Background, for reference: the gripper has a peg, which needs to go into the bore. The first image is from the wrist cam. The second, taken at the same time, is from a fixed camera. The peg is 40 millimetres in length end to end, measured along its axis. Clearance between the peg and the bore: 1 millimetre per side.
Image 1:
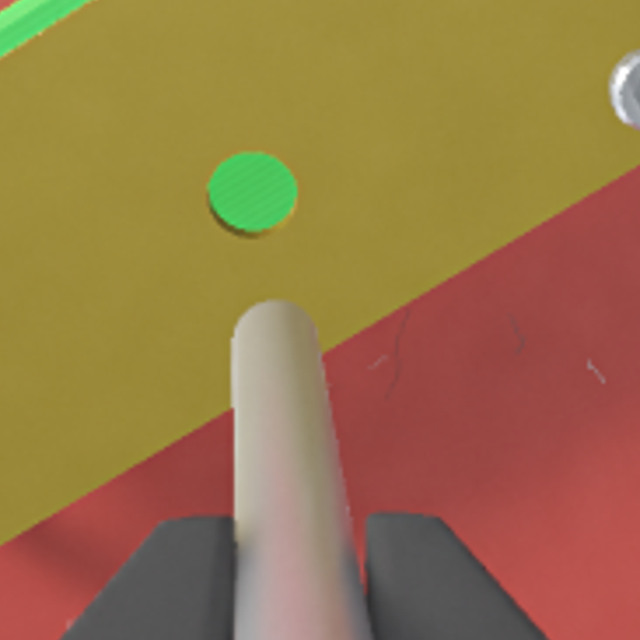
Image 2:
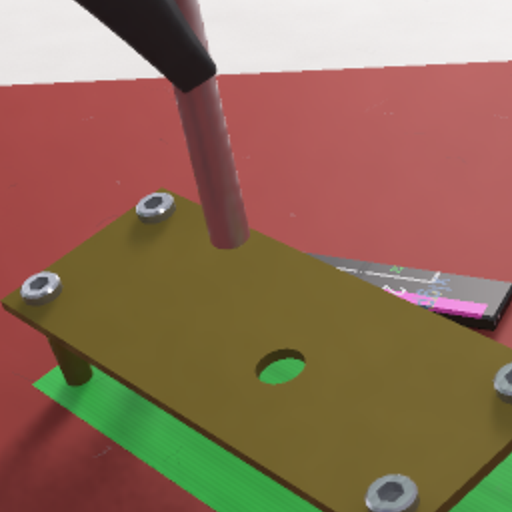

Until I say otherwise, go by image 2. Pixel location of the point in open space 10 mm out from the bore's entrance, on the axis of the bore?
[263, 314]
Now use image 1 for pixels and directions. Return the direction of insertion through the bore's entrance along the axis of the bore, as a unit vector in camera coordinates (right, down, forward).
[-0.03, -0.20, 0.98]
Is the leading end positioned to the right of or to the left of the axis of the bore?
right
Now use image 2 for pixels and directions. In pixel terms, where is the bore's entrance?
[280, 366]
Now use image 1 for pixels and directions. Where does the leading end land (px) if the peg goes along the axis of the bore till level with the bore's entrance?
[279, 206]
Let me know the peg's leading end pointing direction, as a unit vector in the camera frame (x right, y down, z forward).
[-0.08, -0.12, 0.99]
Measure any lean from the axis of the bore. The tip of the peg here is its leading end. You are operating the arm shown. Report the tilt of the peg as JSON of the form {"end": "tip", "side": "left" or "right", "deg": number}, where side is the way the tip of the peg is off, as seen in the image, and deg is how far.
{"end": "tip", "side": "left", "deg": 2}
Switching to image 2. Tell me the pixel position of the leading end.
[230, 238]
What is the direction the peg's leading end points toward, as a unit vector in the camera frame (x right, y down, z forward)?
[0.16, 0.78, 0.60]
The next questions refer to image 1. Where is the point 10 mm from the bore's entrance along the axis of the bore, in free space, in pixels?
[248, 238]
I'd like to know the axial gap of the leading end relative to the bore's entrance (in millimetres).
26
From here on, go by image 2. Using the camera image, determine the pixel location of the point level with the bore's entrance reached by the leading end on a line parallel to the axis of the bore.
[276, 377]
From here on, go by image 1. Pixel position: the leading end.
[275, 339]
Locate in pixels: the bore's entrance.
[252, 195]
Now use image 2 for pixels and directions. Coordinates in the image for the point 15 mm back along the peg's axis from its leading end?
[209, 148]
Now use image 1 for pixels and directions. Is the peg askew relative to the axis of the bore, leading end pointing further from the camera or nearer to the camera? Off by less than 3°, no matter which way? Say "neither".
further
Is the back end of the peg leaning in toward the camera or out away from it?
toward
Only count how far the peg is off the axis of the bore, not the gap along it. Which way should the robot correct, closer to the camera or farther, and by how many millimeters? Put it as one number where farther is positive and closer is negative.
-1 mm
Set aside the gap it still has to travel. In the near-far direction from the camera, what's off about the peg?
It's too far from the camera.
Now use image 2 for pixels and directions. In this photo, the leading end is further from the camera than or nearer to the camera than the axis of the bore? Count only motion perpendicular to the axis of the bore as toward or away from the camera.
nearer
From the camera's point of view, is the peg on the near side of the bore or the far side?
The near side.
